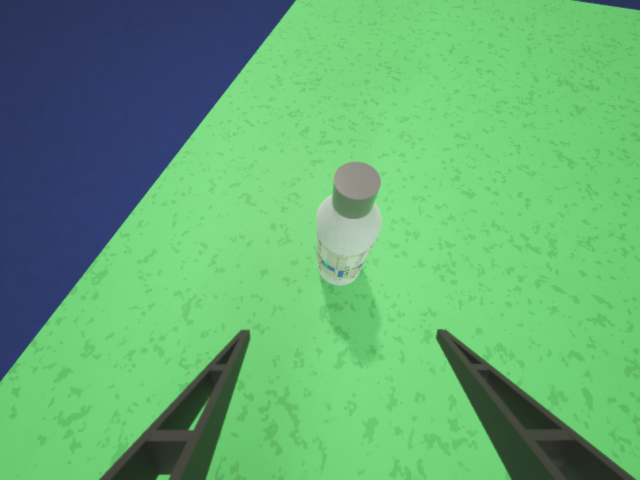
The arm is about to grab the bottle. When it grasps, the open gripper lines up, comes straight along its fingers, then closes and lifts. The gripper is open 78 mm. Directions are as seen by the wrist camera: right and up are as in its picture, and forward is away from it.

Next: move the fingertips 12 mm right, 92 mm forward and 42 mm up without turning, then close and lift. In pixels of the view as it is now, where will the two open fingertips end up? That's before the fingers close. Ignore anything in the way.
[298, 236] and [396, 236]

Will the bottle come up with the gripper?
Yes.
